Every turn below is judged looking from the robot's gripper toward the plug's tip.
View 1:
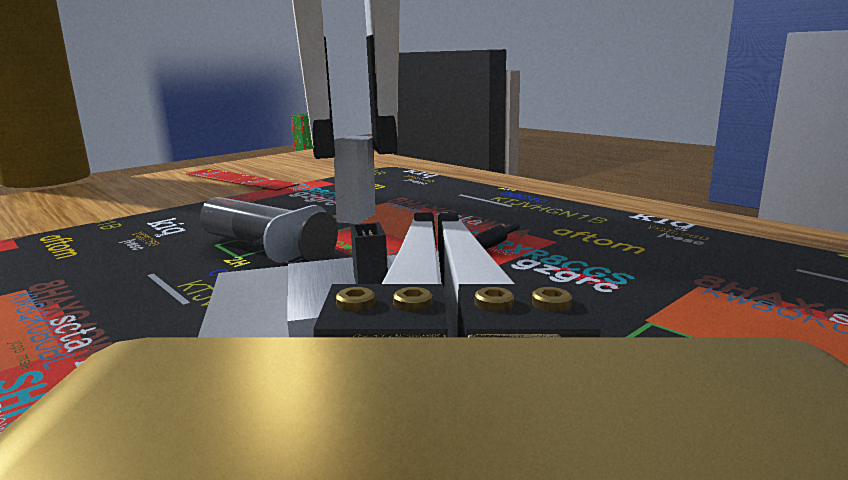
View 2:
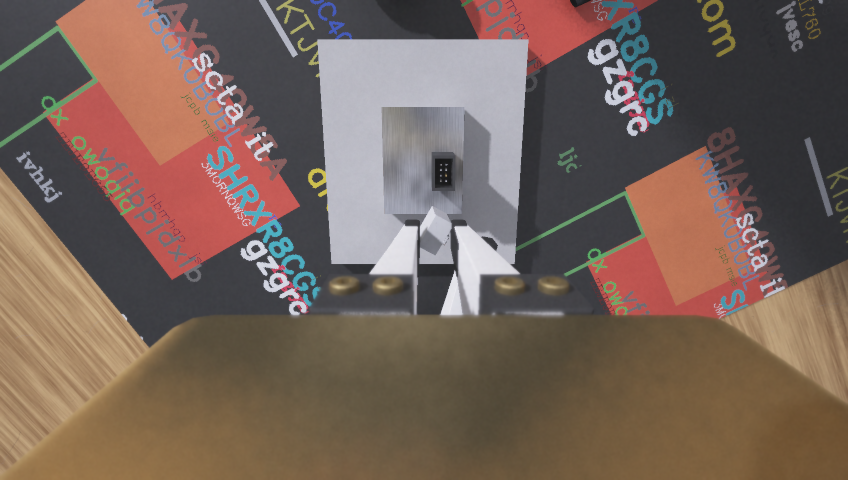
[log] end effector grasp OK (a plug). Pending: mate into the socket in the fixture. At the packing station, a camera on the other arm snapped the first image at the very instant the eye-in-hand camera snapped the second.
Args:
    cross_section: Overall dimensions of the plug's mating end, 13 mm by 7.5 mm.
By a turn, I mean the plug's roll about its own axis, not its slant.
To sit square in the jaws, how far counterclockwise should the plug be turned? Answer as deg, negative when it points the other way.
29
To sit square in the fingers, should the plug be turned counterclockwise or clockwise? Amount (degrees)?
counterclockwise, 29 degrees
